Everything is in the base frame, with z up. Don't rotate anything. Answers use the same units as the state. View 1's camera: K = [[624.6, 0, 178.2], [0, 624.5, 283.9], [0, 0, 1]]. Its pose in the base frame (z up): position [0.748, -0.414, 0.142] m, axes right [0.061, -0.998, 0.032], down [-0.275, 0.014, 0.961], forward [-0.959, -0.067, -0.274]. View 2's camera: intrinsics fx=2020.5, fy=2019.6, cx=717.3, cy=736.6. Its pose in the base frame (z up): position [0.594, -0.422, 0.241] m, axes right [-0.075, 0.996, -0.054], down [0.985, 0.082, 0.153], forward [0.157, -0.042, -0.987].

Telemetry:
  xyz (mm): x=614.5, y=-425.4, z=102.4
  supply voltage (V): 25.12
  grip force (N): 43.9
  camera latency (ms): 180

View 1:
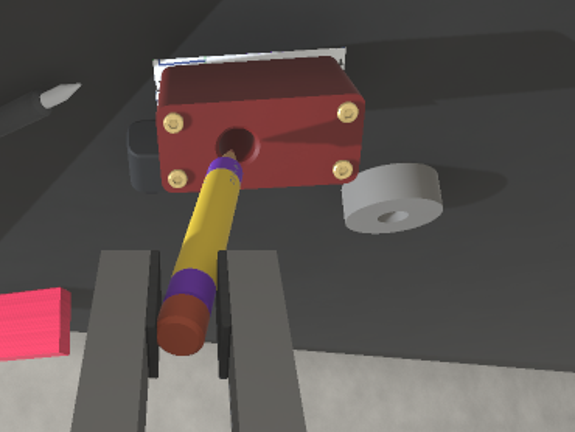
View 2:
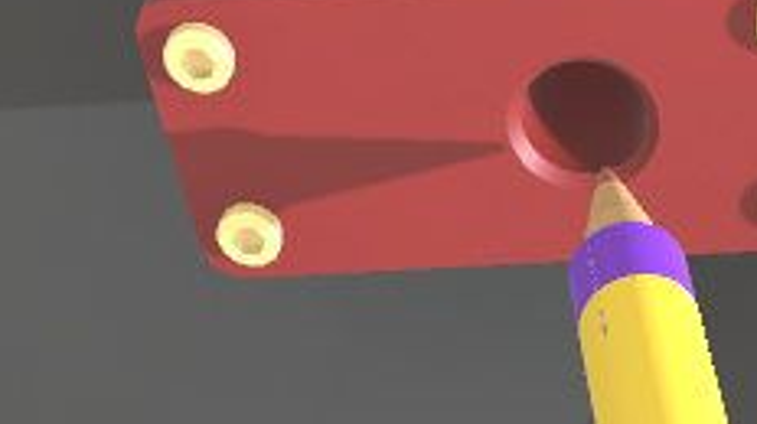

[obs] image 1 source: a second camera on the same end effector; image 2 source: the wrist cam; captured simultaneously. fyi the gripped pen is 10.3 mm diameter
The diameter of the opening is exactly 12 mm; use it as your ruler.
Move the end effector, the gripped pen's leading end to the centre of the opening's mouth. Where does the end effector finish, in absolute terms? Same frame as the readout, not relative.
x=610.0, y=-428.2, z=98.6
